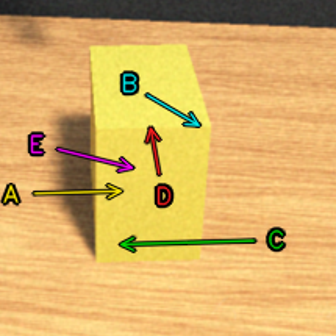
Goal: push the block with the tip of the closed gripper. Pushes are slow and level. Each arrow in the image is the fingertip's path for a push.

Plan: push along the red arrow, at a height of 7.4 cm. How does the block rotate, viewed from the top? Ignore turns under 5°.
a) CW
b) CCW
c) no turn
c
